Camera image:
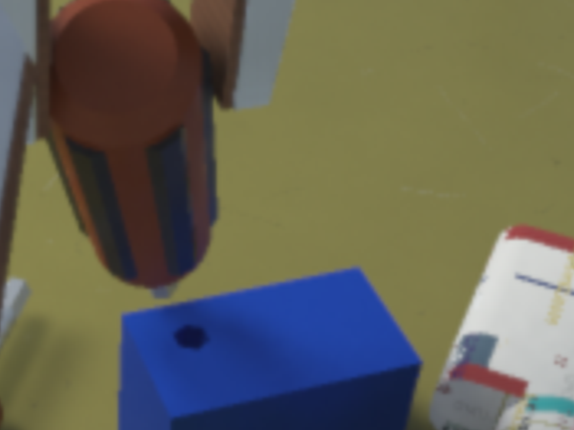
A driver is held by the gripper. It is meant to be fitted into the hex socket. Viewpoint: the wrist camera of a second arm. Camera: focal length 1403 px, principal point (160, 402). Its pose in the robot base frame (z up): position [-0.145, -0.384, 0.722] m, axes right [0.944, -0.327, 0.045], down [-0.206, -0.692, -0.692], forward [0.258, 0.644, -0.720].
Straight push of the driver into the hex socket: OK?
Not yet. Tilt the driver's rear end 3.4° right and 34.2° away from the camera, pivoting on its tip. Twist it 7.6° clockwise, as seen from its rear end. Move the driver 6 mm right and 13 mm toward the camera. Then guide it straight in.
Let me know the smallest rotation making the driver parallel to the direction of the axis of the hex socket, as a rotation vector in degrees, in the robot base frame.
[-30, 16, 0]
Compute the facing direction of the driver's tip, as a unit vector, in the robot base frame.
[0.27, 0.50, -0.83]
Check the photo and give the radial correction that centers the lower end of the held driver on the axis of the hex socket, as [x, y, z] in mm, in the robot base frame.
[1.1, -14.1, 0.0]
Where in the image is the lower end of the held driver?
(162, 285)
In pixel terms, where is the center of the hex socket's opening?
(191, 337)
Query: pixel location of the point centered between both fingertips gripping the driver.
(120, 93)
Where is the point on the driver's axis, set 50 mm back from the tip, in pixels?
(146, 207)
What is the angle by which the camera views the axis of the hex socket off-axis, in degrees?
46.7°
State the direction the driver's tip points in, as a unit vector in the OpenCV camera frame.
[0.05, 0.17, 0.98]
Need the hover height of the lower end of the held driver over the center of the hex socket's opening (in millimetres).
2 mm
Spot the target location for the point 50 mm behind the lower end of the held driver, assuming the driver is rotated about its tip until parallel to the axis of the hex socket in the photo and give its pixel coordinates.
(176, 67)
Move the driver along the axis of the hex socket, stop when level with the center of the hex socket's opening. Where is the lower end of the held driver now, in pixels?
(162, 291)
